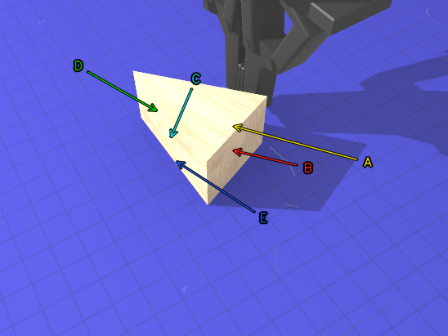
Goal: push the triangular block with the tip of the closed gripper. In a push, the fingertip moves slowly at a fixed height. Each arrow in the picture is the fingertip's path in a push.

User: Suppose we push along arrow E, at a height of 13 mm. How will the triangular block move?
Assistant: It slides, and turns clockwise by about 50° (seen from above).
